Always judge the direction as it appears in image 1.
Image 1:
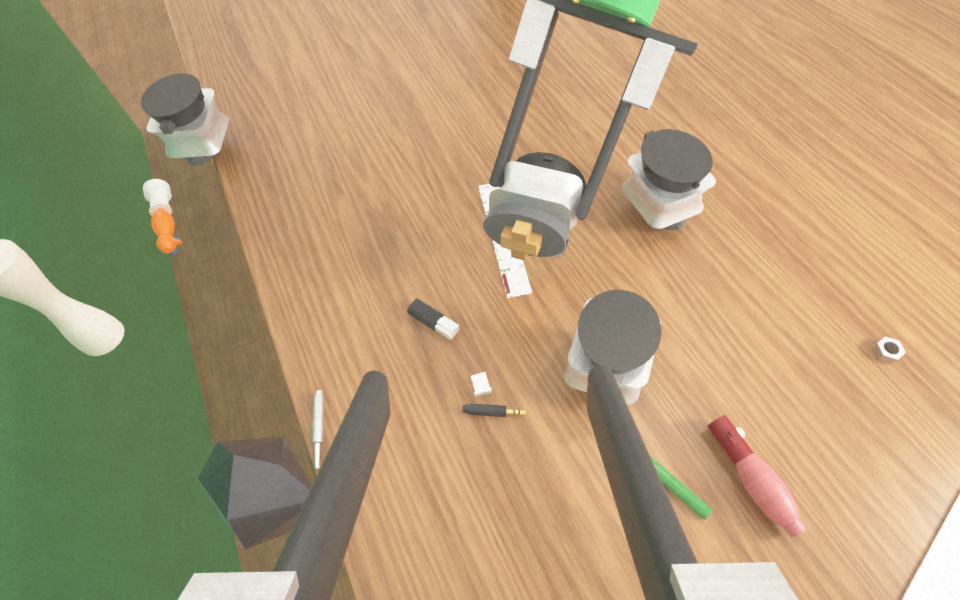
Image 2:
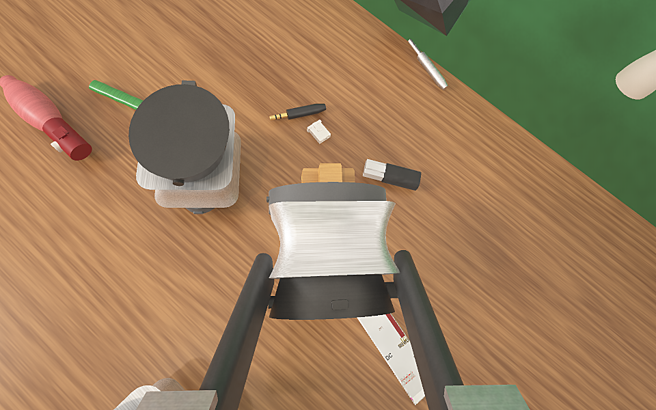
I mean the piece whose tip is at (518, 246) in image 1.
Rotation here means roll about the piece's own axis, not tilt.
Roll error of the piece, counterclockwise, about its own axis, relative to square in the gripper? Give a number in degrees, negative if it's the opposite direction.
9
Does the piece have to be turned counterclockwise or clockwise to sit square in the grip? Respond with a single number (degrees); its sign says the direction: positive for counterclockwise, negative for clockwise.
-9
